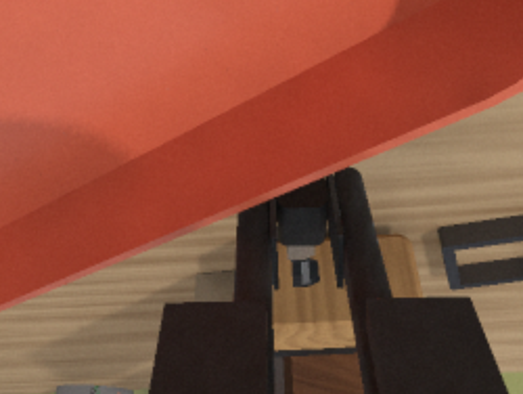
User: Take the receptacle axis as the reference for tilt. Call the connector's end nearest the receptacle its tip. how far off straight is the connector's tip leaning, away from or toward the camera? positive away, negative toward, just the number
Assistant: +2°

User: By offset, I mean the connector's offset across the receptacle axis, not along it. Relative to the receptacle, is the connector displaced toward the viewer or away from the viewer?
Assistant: Away from the viewer

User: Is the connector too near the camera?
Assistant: No

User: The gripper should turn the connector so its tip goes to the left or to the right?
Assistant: So the tip goes to the right.

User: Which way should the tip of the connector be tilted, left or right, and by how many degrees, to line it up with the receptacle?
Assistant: Right, 2 degrees

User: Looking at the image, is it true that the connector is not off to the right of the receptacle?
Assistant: Yes

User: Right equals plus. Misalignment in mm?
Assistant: -1 mm
